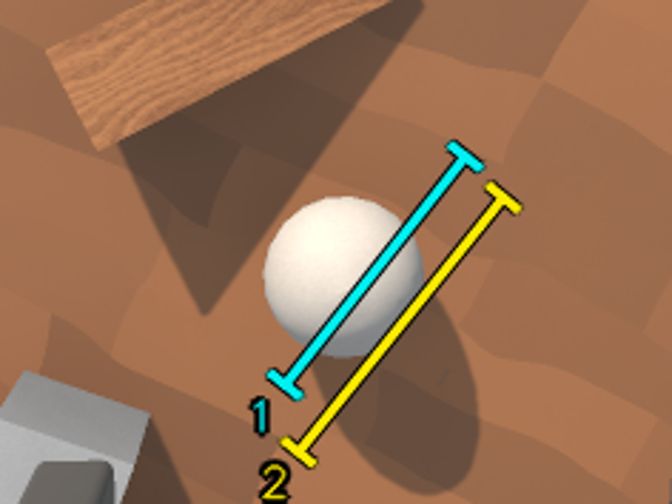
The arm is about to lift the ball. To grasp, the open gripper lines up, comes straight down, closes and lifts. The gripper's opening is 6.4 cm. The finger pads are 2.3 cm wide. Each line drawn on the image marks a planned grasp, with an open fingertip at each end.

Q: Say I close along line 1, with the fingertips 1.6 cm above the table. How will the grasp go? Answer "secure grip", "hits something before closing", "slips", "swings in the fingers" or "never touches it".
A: secure grip
